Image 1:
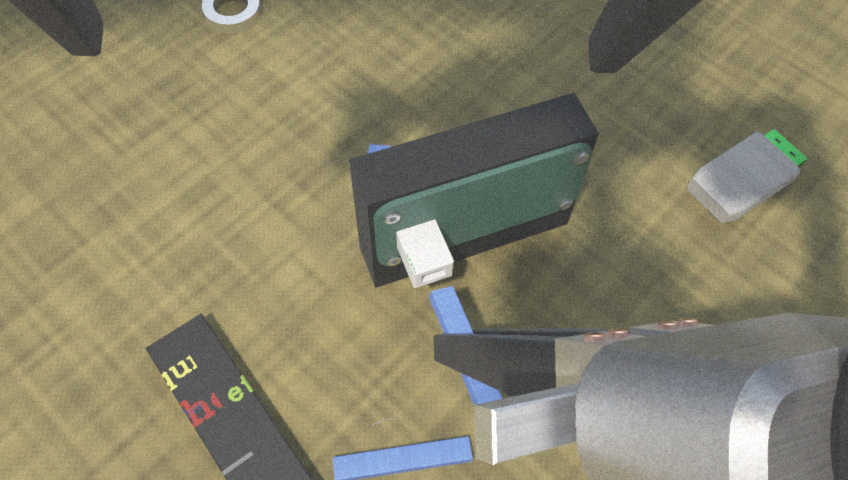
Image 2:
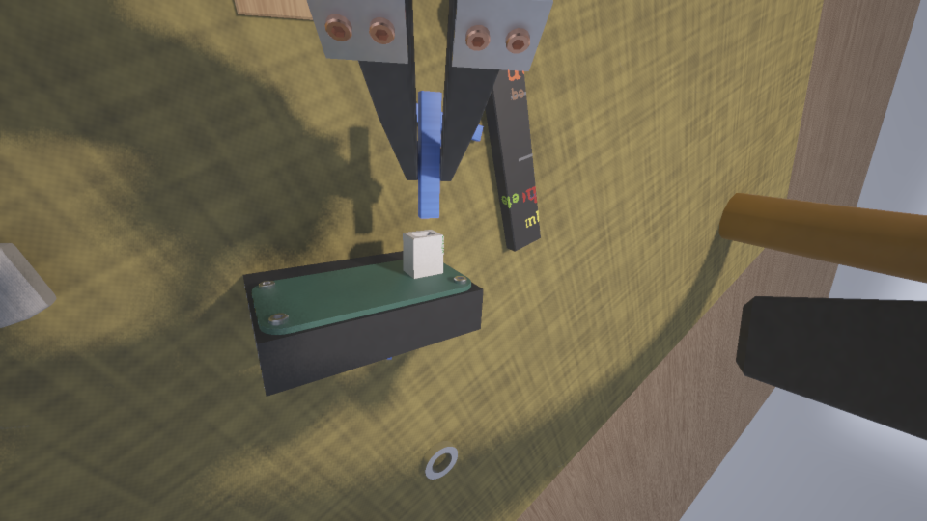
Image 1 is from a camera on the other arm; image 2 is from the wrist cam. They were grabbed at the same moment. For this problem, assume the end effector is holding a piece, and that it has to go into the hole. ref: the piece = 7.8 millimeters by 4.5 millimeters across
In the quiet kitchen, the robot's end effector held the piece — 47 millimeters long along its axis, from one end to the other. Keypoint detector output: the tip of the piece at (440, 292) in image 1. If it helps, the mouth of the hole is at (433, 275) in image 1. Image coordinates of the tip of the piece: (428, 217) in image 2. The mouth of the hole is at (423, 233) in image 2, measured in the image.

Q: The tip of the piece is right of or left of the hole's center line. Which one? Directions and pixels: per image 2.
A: Right
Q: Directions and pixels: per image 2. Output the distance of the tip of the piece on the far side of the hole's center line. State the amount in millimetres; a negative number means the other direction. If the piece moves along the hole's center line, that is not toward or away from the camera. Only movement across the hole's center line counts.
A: -2.6
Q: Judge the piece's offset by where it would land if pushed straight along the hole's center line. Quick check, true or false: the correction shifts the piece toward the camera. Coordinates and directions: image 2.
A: False
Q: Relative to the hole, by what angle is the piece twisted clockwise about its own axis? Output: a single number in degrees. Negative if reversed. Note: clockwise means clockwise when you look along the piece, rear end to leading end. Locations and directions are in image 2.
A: +12
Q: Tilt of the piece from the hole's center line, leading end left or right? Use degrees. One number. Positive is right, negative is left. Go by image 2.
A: 0
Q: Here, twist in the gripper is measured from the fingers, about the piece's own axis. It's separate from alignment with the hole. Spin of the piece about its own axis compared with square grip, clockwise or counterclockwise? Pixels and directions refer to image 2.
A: Counterclockwise
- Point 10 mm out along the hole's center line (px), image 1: (444, 300)
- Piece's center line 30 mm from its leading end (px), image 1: (476, 374)
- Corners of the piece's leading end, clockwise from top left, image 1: (431, 291), (453, 286), (450, 292), (428, 298)
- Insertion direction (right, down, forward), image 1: [-0.36, -0.82, 0.45]
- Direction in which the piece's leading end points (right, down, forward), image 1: [-0.36, -0.82, 0.45]
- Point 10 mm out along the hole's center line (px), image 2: (423, 210)
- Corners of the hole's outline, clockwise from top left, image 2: (410, 233), (429, 231), (435, 234), (416, 236)
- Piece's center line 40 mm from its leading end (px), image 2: (429, 111)
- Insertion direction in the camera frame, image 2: [-0.04, 0.94, 0.34]
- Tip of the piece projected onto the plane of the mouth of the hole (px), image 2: (428, 235)
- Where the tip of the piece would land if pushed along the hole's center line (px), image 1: (432, 271)
